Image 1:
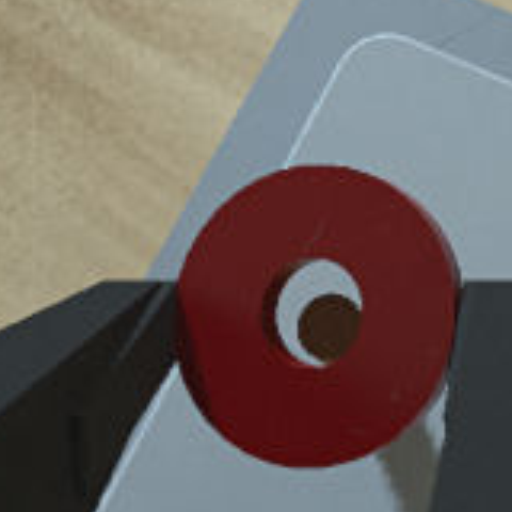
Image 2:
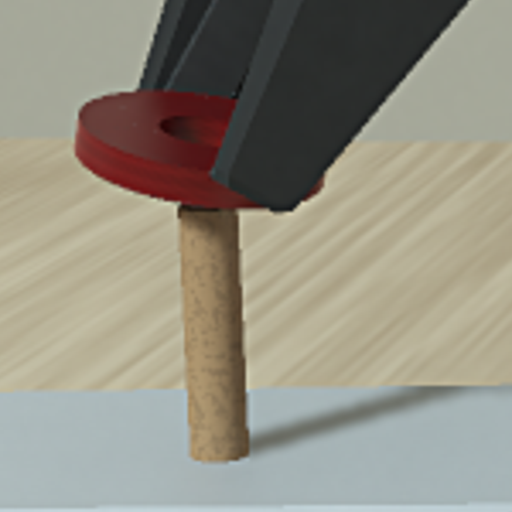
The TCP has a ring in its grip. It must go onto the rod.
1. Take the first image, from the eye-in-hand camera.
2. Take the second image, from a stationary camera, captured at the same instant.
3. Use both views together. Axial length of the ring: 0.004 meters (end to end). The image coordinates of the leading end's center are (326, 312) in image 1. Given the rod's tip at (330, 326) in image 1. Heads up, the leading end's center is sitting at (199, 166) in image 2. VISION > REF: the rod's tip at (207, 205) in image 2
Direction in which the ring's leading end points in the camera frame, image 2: [-0.15, 0.96, 0.23]
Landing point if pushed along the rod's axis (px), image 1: (333, 319)

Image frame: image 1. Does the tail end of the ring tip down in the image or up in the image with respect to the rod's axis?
Down

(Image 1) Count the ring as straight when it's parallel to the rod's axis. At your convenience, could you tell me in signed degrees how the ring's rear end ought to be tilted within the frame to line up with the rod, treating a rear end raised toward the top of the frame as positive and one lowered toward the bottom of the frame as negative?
+8°
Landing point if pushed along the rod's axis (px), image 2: (201, 206)

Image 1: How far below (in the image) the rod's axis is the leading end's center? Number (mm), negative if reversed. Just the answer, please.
-0.8

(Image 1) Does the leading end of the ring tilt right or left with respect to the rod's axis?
Right
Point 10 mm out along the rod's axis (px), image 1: (314, 312)
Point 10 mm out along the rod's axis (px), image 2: (203, 123)
